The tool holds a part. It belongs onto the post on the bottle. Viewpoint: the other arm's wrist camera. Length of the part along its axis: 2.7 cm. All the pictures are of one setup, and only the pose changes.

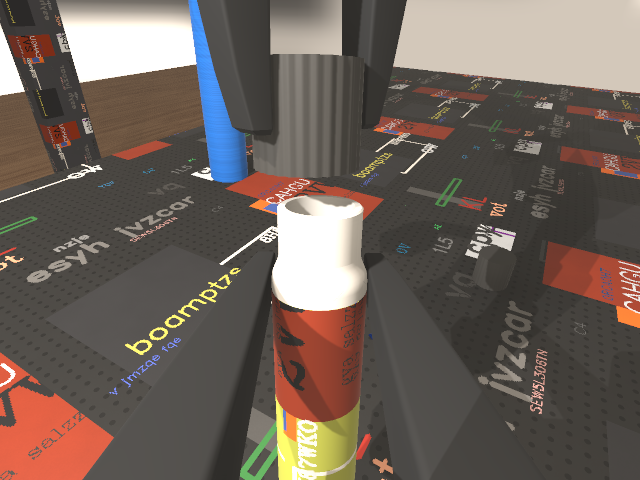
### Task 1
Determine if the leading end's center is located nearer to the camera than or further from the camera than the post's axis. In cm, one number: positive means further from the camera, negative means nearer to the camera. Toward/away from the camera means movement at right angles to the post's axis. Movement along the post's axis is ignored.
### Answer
0.46
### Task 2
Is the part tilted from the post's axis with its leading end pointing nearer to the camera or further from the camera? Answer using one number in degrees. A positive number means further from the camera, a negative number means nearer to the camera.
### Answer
0

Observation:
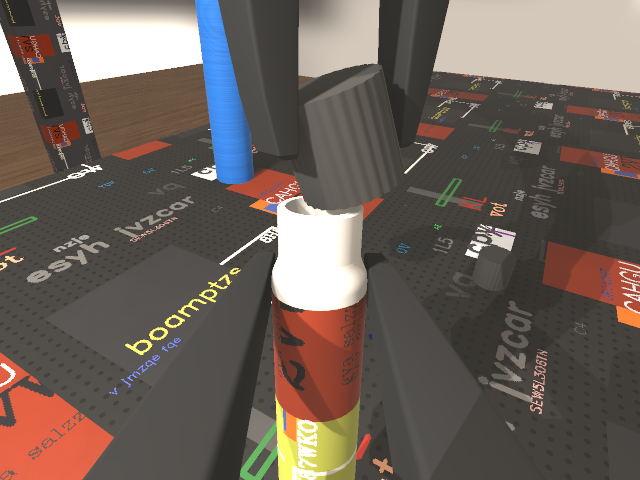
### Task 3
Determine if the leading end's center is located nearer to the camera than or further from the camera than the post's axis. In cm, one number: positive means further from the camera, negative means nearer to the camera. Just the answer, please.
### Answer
0.49
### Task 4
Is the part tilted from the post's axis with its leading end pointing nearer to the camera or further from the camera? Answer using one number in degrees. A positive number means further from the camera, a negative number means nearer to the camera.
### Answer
12
